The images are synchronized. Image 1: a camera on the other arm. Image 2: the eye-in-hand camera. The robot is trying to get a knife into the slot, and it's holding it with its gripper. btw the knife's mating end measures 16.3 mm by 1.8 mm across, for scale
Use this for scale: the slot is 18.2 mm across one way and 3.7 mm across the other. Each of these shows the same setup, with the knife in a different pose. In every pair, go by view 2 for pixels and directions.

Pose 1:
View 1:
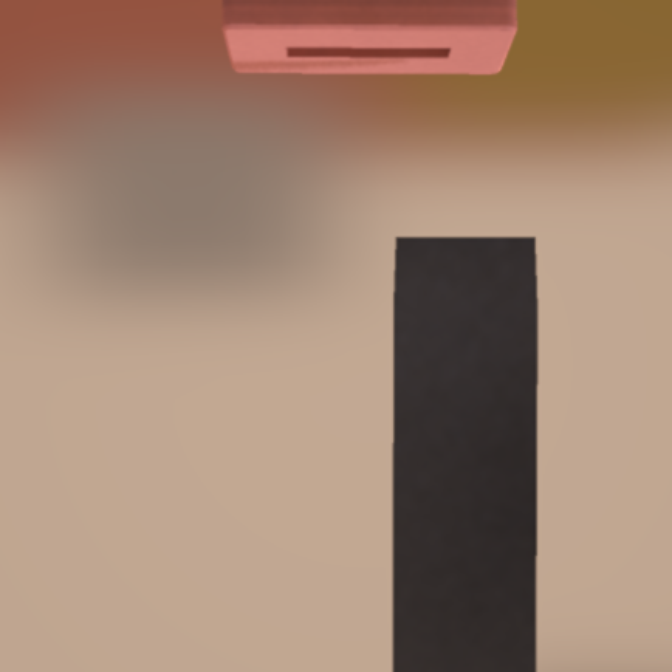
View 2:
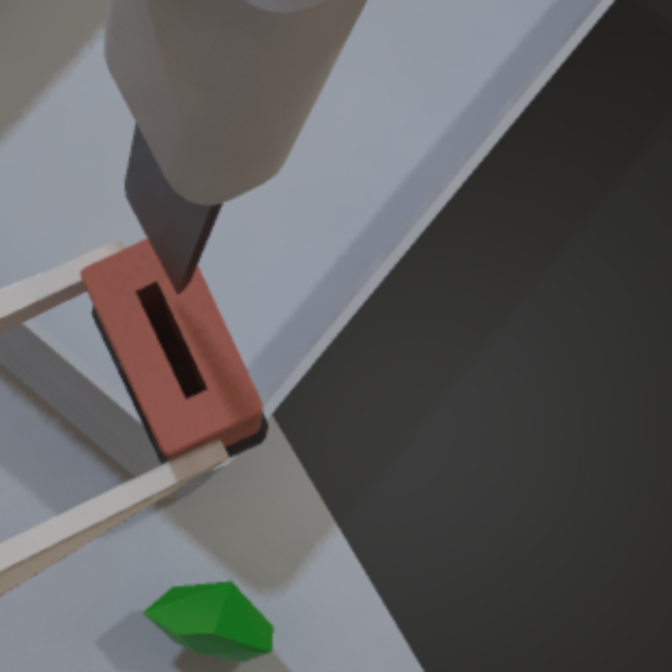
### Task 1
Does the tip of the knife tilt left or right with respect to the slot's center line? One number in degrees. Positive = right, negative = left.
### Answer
-6
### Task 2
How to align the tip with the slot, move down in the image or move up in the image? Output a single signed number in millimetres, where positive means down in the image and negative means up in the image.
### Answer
11.3
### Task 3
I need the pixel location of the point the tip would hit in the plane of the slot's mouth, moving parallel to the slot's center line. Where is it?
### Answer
[159, 266]
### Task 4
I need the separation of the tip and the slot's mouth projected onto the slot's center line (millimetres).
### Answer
20.2 mm

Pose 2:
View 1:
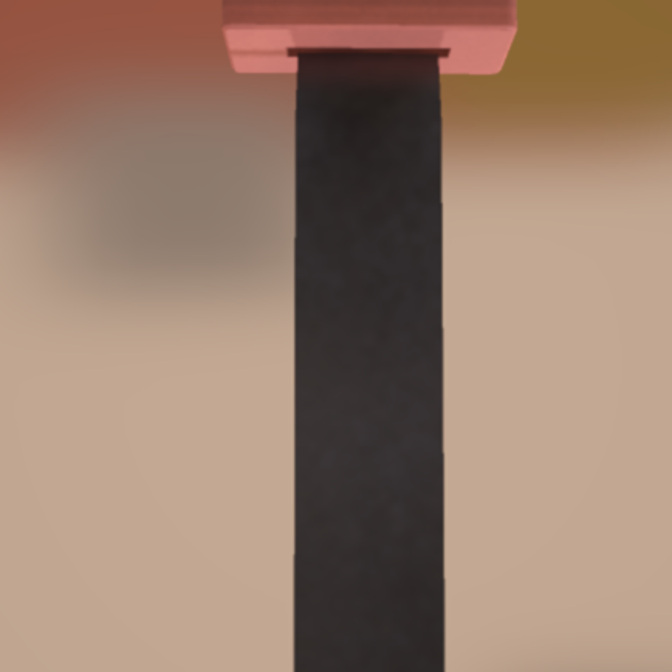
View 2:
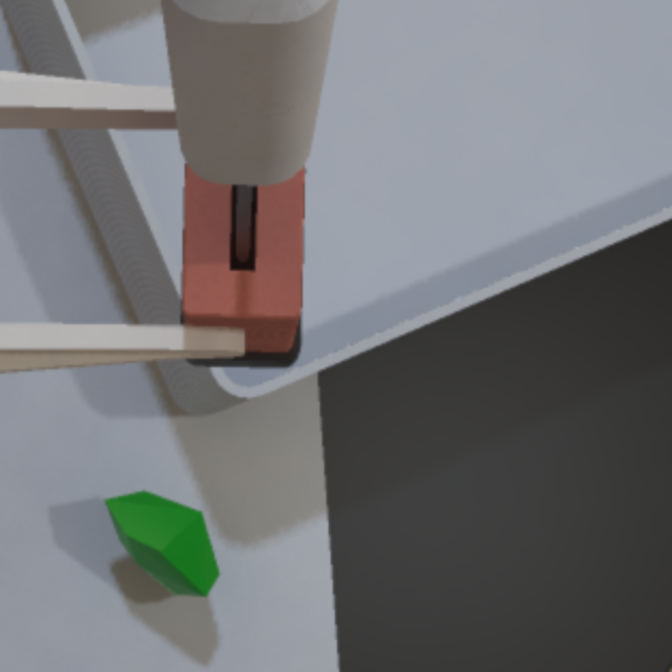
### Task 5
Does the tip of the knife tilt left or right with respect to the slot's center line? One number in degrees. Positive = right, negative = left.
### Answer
0
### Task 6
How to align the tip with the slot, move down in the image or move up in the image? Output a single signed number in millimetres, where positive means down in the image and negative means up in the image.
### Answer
0.0
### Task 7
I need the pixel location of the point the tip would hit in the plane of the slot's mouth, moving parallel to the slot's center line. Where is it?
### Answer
[244, 206]
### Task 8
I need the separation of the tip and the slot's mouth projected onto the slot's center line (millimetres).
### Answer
0.1 mm
